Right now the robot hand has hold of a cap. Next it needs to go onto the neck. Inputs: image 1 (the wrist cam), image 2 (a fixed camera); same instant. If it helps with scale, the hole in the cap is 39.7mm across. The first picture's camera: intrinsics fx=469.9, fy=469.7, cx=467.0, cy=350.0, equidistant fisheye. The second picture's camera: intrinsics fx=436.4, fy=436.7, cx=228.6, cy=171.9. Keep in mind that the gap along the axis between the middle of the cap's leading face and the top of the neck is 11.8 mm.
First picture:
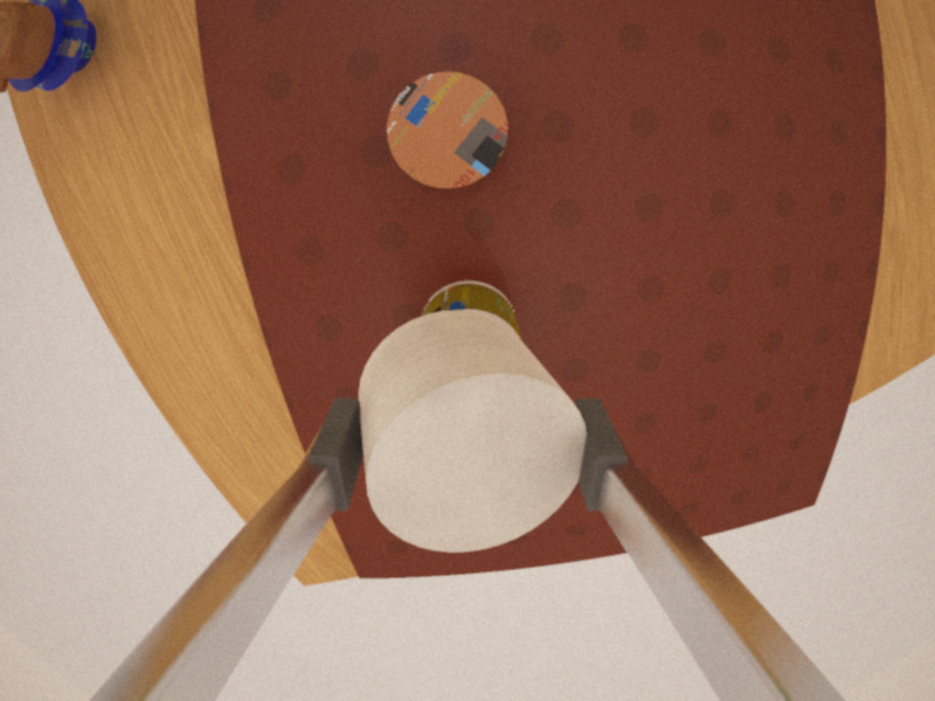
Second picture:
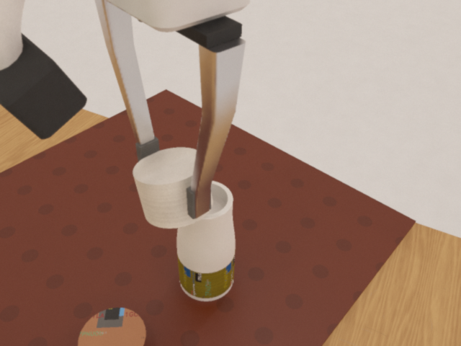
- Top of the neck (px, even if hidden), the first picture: x=469, y=447
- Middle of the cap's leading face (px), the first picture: x=448, y=394
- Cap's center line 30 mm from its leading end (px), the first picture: x=481, y=472
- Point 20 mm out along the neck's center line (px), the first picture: x=469, y=493
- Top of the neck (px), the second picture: x=205, y=198
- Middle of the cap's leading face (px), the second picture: x=179, y=207
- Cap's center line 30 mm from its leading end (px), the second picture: x=169, y=166
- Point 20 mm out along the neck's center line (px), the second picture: x=204, y=176
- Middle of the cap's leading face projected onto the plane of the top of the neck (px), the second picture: x=179, y=219
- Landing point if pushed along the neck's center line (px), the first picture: x=450, y=371

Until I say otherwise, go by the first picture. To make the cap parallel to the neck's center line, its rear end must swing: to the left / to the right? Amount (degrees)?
Left, 13.8 deg

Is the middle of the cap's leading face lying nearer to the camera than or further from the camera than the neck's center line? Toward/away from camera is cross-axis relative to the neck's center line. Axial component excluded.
Nearer

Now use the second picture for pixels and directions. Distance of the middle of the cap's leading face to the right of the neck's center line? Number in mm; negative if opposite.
-17
